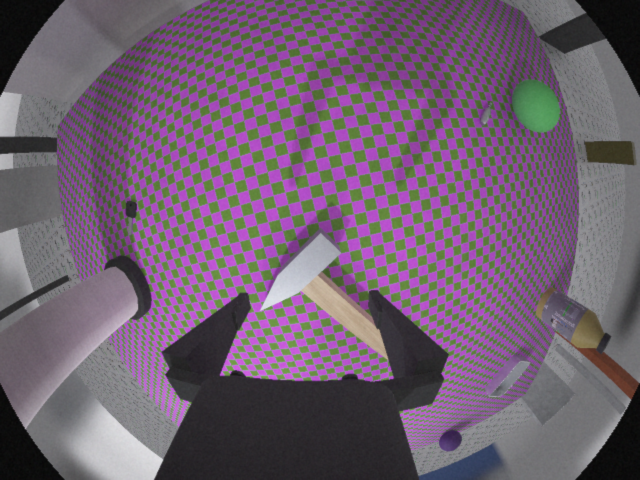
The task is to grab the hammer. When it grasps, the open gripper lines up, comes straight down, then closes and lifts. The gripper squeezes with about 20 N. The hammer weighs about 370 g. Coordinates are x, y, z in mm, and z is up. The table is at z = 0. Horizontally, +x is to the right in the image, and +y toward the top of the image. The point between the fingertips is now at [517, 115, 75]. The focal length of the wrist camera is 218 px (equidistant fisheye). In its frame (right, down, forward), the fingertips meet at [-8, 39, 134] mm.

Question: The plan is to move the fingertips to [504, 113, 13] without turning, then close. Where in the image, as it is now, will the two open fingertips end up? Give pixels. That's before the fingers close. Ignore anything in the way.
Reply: [256, 269] and [340, 267]

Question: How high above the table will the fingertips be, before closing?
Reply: 13 mm

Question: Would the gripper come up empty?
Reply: No

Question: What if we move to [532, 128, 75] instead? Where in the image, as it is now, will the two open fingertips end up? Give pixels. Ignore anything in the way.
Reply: [270, 283] and [393, 279]

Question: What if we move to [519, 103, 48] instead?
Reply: [264, 297] and [363, 294]

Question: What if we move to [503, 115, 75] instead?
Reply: [231, 299] and [347, 299]

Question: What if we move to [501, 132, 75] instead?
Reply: [224, 275] and [345, 274]

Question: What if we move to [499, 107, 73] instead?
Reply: [228, 307] and [339, 308]

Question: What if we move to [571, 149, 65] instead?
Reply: [333, 246] and [442, 242]

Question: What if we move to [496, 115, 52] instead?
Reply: [233, 284] and [333, 283]

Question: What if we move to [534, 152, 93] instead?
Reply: [263, 255] and [411, 250]
